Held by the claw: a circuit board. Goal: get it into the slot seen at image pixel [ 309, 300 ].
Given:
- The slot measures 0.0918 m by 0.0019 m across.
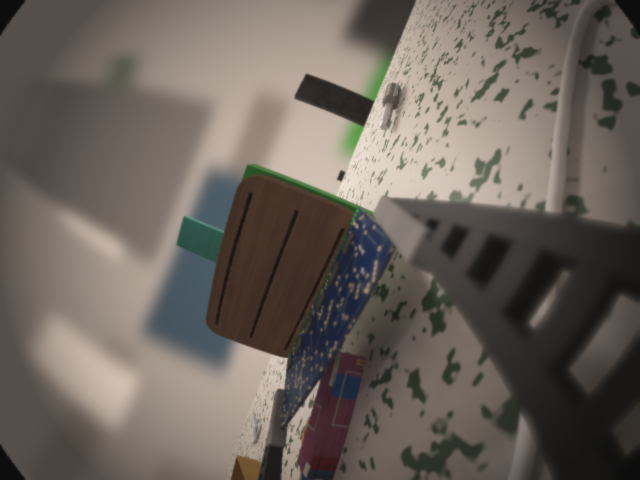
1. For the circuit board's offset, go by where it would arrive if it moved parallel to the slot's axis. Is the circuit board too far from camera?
No
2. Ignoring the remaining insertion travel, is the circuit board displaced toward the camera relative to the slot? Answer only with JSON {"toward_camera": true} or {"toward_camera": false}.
{"toward_camera": true}
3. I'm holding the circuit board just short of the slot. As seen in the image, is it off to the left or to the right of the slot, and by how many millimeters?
To the right, 4.9 mm
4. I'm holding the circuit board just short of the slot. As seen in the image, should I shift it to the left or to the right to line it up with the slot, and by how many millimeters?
To the left, 4.9 mm
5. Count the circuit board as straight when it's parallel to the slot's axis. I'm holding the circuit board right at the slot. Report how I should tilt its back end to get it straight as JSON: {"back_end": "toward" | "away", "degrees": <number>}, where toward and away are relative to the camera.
{"back_end": "away", "degrees": 3}
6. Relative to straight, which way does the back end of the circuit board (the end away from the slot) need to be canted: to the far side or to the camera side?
Far side
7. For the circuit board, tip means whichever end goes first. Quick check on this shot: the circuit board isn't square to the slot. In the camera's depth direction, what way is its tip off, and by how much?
Away from the camera, 3°
